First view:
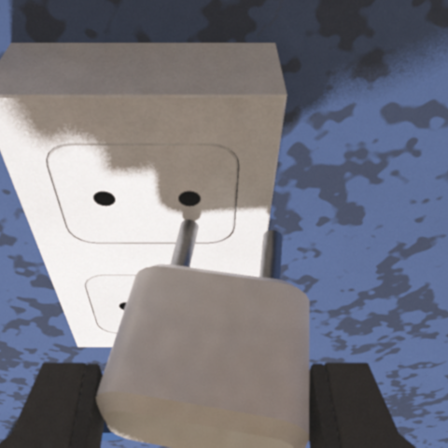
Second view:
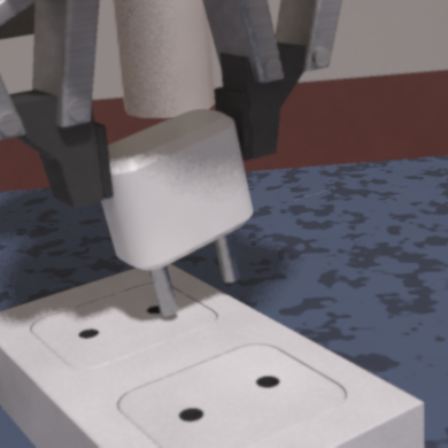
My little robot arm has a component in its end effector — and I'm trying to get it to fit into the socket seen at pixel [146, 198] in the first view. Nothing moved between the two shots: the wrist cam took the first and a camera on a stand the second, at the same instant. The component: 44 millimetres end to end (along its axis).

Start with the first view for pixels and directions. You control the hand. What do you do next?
Swing the component's tail end 9° right, pivoting on its tip. Shift the component 1.9 cm left and 0.6 cm toward the camera. Then guide it straight in.
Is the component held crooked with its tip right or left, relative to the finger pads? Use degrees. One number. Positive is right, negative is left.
+9
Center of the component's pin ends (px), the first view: [231, 229]
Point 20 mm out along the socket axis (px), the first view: [137, 274]
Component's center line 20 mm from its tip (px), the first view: [218, 307]
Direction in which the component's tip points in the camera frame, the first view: [0.16, -0.67, 0.72]
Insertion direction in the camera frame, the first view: [0.00, -0.68, 0.73]
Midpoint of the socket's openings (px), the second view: [123, 321]
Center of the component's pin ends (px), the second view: [201, 295]
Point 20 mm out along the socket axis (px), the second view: [114, 245]
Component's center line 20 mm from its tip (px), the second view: [183, 224]
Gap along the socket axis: 0.3 cm
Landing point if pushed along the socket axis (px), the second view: [202, 307]
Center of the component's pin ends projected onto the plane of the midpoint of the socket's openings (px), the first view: [230, 218]
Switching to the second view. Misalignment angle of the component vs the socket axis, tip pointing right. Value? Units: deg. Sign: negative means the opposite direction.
+8
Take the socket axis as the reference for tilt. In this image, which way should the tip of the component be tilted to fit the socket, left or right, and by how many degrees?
Left, 8 degrees
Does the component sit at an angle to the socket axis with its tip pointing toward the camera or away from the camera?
Away
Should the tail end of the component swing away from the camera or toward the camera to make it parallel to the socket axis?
Away
